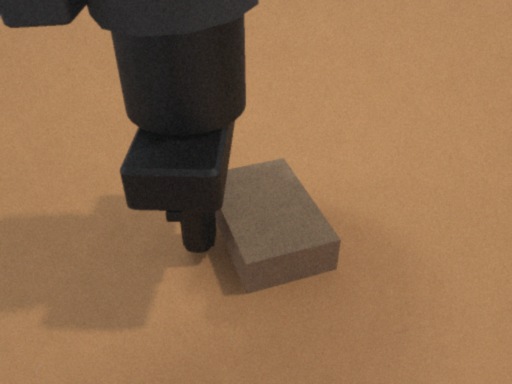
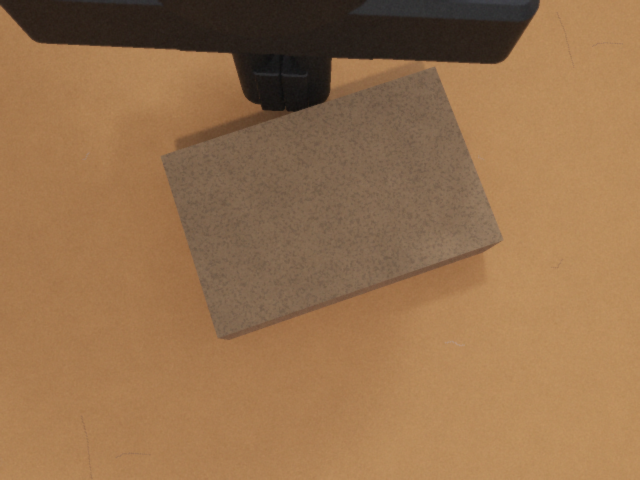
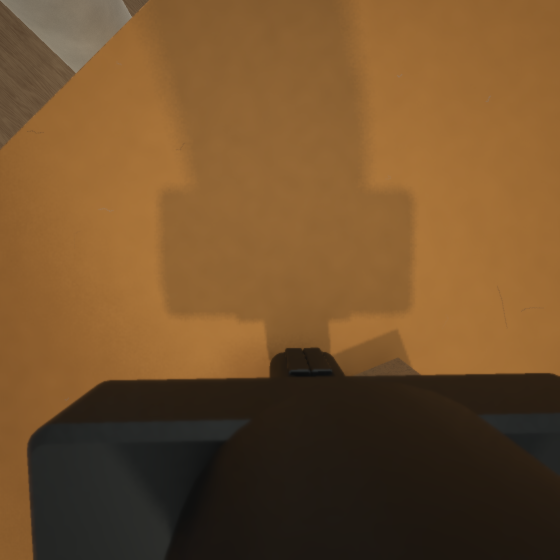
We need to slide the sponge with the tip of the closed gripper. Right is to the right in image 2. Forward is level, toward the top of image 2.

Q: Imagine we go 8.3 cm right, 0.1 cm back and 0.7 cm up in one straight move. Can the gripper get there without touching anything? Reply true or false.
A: false
